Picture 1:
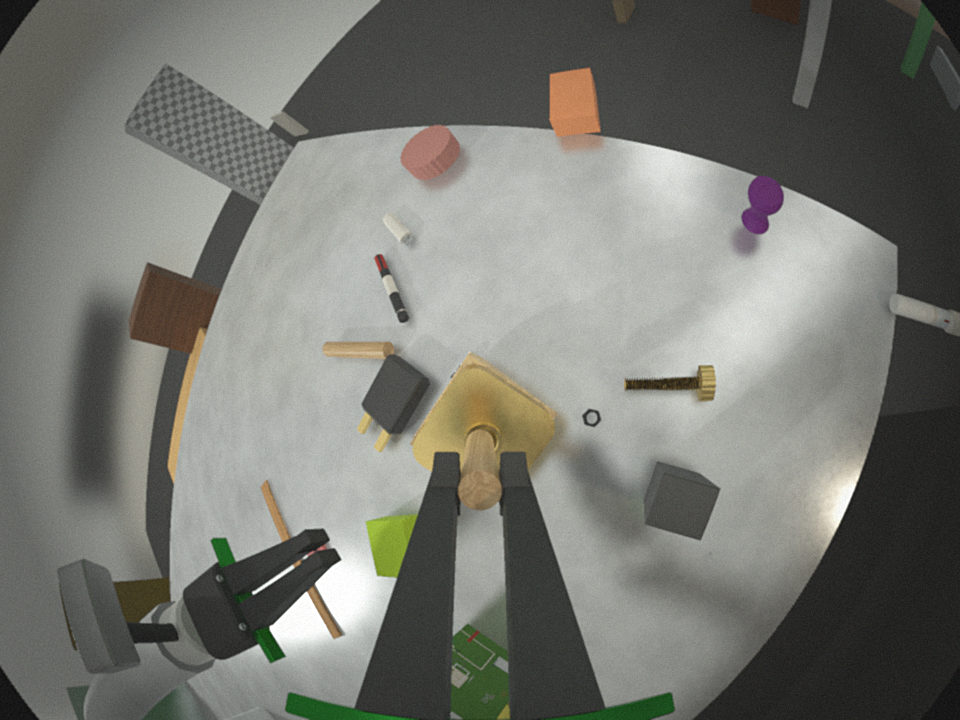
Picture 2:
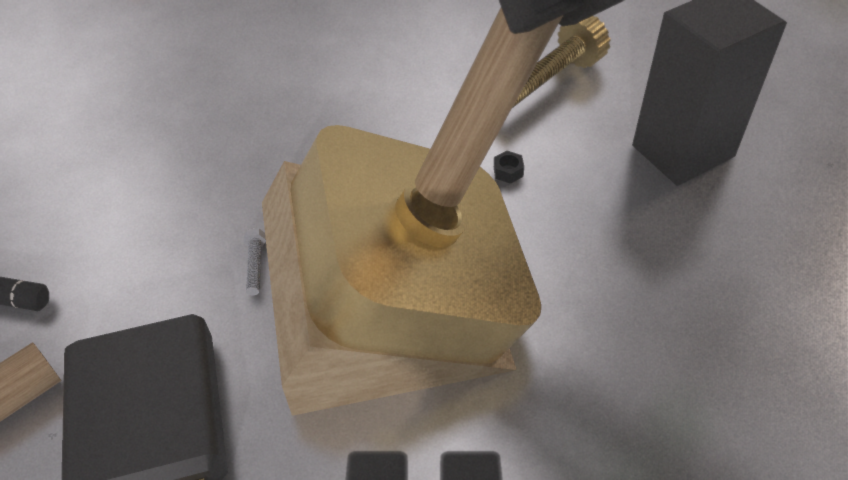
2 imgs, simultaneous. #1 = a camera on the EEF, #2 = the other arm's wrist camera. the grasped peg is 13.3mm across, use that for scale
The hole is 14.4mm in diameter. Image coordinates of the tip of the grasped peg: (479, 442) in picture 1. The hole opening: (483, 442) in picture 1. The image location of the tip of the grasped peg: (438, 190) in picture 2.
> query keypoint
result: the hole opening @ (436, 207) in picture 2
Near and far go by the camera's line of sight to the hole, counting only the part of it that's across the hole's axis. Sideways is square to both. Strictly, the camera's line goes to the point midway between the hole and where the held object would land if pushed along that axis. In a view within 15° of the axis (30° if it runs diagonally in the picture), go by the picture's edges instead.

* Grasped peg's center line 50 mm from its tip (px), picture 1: (479, 471)
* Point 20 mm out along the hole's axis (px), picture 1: (483, 456)
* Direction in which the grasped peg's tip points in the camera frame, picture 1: [0.00, 0.02, 1.00]
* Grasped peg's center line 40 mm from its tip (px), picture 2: (506, 59)
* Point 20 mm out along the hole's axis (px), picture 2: (474, 155)
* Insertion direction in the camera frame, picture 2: [-0.48, 0.63, 0.61]
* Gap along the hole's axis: 5.6 mm
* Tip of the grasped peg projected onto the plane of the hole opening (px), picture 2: (428, 204)
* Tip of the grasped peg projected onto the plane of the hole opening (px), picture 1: (480, 438)
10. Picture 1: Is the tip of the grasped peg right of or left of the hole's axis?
Left
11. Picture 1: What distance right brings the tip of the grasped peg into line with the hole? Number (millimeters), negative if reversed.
+1.7
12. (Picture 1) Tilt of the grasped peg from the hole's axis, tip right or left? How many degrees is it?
0 deg
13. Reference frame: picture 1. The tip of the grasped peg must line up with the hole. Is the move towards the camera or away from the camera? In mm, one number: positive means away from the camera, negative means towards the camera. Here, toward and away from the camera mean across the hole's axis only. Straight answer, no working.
+1.9
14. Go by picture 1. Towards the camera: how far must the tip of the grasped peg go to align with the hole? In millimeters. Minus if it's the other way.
-1.9
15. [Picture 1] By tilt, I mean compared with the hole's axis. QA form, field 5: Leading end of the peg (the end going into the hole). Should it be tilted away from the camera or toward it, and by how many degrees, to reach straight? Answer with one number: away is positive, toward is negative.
-8°
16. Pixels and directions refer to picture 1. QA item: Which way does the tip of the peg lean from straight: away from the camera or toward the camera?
The tip leans 8° away from the camera.
